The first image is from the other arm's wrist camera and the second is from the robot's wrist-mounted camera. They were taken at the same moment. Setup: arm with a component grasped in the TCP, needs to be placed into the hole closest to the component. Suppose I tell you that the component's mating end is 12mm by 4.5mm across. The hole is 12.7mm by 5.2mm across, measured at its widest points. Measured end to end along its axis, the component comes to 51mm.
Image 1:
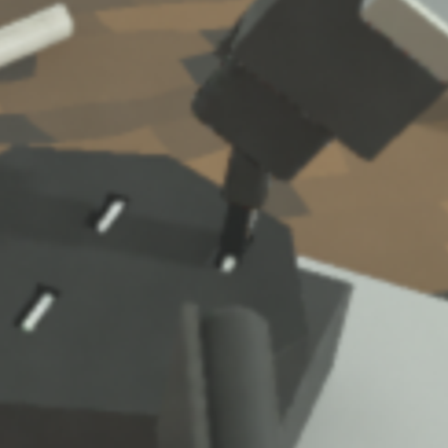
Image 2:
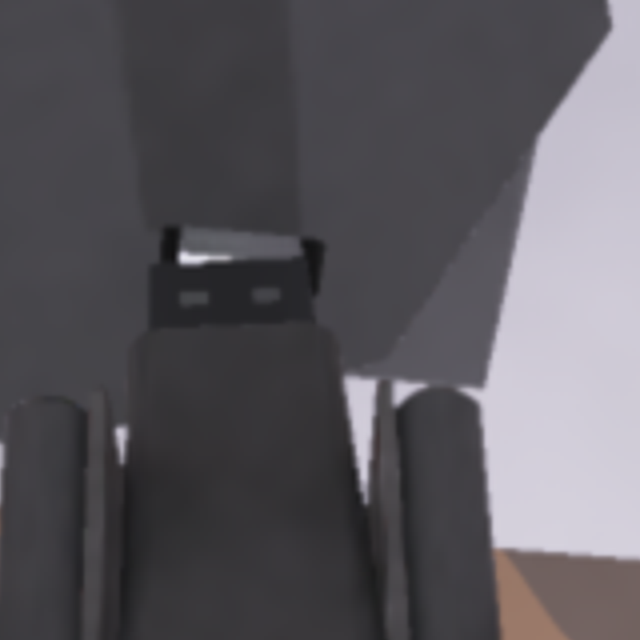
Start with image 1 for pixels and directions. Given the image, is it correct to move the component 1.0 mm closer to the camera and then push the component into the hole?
No. That move goes the wrong way. Tilt the component's rear end 2° left and 2° closer to the camera, pivoting on its tip. Turn it 8° clockwise, as seen from its rear end. Move the component 1.0 mm farther from the camera. Then push it straight in.
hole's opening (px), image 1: [231, 249]
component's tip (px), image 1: [234, 241]
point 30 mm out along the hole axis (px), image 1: [256, 108]
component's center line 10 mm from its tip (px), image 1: [245, 196]
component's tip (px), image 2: [228, 283]
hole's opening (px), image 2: [241, 262]
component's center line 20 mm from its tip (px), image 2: [238, 435]
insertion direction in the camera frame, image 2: [-0.02, -0.55, 0.83]
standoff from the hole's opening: 2.6 mm
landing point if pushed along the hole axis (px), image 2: [229, 268]
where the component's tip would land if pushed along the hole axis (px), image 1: [232, 253]
